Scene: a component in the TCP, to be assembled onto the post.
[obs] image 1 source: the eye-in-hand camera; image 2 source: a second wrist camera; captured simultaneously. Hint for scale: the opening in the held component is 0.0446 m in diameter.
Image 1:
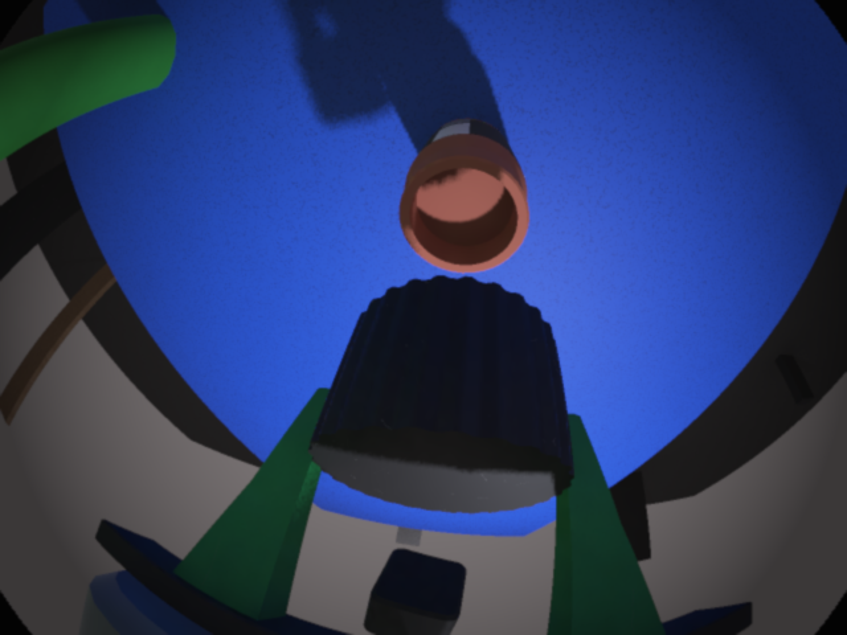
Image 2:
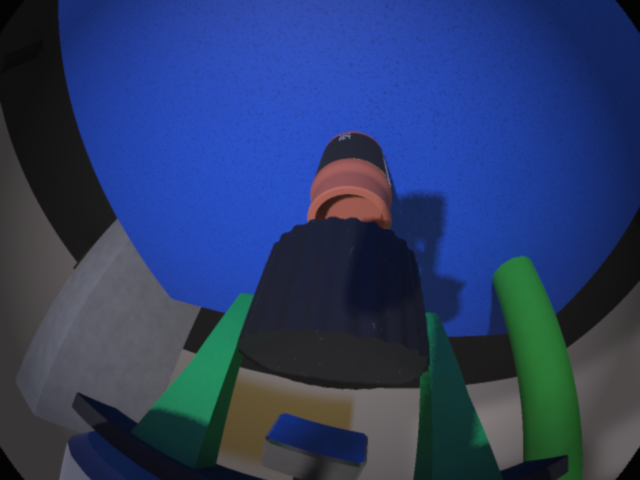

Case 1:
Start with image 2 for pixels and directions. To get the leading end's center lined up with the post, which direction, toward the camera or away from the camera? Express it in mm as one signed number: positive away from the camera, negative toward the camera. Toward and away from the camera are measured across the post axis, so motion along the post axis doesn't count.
15

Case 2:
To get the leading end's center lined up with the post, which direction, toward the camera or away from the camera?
away
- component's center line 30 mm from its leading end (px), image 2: (331, 366)
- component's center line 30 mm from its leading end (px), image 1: (438, 480)
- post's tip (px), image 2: (349, 223)
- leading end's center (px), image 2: (342, 276)
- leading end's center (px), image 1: (453, 359)
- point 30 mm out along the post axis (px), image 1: (458, 271)
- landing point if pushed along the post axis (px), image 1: (462, 257)
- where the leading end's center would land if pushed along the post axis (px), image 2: (349, 199)
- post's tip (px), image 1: (463, 220)
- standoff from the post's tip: 46 mm
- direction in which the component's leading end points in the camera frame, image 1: [0.14, -0.68, 0.72]
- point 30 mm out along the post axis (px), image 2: (345, 269)
